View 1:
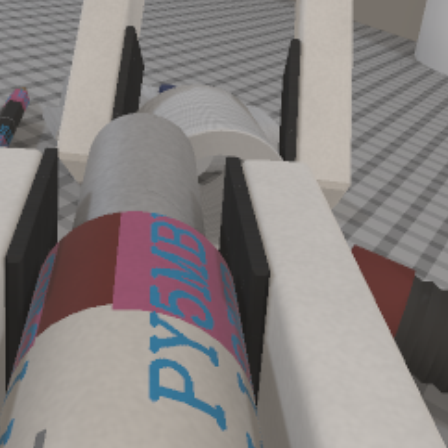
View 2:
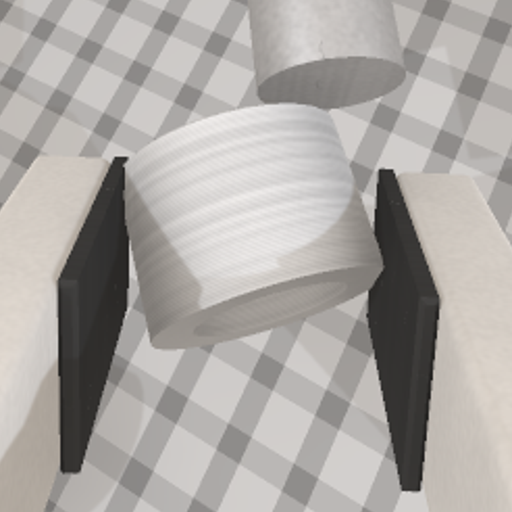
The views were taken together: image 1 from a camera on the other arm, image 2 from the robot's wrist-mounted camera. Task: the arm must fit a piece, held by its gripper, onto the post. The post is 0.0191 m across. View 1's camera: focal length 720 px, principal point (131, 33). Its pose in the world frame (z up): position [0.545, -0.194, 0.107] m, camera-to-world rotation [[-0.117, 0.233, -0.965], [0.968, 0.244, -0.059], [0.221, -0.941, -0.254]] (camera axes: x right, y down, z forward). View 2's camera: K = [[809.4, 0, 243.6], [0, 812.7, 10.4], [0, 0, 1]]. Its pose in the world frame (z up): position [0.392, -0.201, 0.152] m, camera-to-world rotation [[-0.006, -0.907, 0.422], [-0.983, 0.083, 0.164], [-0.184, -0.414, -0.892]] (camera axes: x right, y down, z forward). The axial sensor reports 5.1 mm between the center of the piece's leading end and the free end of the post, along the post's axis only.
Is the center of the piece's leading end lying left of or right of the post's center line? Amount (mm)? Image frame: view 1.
13 mm right
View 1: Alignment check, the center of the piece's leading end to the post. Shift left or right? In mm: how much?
13 mm left
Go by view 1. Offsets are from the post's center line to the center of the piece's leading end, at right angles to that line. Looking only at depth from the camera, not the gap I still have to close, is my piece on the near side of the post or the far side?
It's on the far side.
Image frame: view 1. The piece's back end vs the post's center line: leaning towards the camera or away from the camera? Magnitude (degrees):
6° towards
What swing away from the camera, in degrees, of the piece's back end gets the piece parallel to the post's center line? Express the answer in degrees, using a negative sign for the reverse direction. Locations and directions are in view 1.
6
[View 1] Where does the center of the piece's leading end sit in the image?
(214, 201)
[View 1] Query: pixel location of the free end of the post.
(141, 163)
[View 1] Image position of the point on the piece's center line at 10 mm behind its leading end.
(201, 174)
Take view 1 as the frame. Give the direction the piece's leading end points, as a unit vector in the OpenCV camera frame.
[0.14, 0.33, -0.93]
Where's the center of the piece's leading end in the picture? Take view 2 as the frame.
(227, 154)
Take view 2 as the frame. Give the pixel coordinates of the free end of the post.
(331, 85)
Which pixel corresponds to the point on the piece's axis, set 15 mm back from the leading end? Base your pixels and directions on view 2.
(258, 264)
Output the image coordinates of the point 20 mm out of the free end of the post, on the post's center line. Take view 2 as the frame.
(354, 246)
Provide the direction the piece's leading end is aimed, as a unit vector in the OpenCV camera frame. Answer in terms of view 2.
[-0.27, -0.83, 0.49]
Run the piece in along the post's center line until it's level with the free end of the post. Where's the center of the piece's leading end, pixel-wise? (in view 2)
(224, 118)
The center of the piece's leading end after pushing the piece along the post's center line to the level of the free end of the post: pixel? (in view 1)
(216, 215)
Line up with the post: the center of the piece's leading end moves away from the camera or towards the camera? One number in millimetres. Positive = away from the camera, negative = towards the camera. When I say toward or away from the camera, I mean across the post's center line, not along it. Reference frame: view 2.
-8
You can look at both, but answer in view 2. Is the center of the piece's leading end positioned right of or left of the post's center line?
Left
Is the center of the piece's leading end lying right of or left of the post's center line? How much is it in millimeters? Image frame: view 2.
15 mm left
